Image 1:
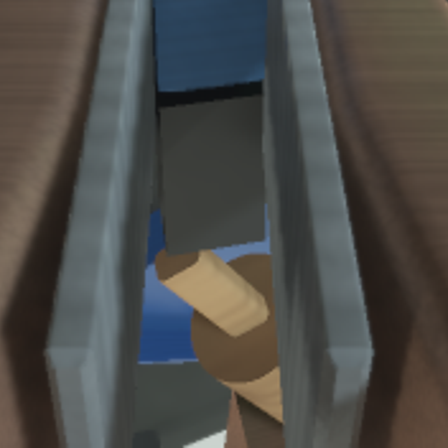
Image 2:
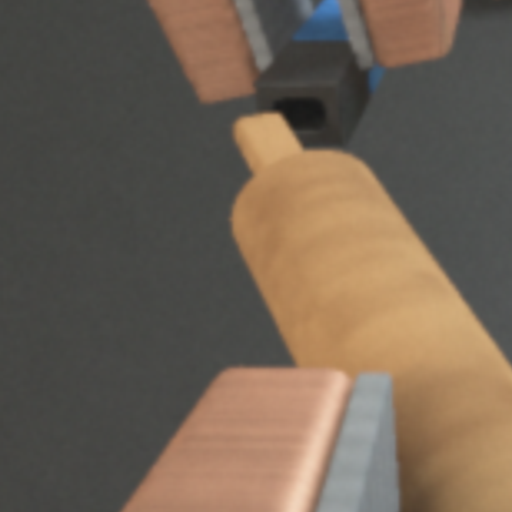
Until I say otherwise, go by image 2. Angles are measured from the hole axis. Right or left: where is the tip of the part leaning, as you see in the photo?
left
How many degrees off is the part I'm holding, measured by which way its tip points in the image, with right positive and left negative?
-28°
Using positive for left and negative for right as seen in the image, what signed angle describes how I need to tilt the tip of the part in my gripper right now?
-28°
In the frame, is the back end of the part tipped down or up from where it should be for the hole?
down
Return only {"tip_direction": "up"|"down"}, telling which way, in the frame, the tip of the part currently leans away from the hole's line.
{"tip_direction": "up"}
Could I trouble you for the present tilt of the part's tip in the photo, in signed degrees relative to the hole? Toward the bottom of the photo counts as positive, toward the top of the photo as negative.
-10°
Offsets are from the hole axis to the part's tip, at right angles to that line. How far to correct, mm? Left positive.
-3.3 mm
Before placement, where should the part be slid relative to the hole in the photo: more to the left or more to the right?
It should be slid more to the right.
